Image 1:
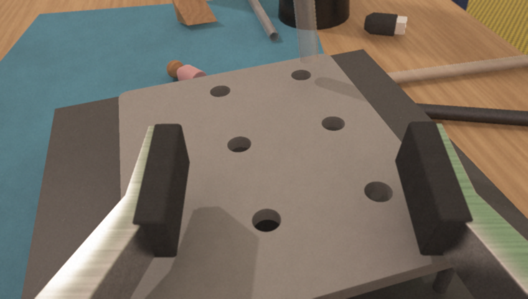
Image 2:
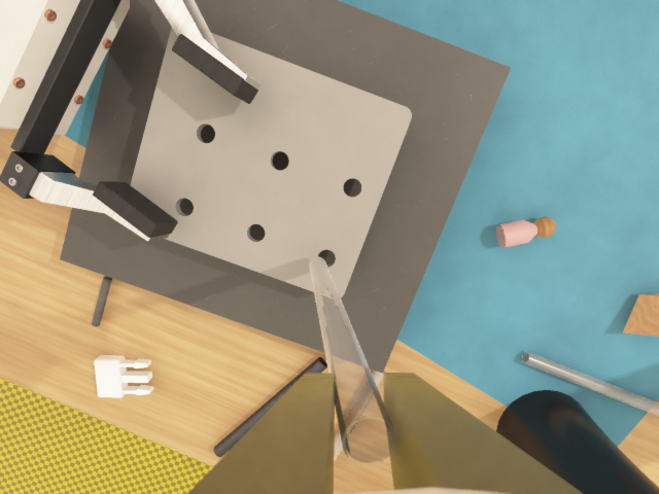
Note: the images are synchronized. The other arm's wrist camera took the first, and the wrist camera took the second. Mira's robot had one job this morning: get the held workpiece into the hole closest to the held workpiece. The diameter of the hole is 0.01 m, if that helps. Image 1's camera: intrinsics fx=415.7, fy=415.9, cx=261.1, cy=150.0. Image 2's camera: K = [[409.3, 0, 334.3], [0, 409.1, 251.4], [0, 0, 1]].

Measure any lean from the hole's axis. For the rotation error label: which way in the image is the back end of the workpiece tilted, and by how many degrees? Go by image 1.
Left, 6°
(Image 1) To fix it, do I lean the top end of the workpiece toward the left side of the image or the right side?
Right side
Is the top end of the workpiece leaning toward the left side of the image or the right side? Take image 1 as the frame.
Left side
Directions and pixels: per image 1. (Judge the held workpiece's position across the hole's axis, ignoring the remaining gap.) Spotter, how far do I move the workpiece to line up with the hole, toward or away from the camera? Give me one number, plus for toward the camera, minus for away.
-2 mm
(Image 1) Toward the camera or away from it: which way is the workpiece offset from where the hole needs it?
Toward
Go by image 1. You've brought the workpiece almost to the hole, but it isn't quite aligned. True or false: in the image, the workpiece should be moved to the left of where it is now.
True
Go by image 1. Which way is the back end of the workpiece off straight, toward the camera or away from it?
Away from the camera, by 4°.
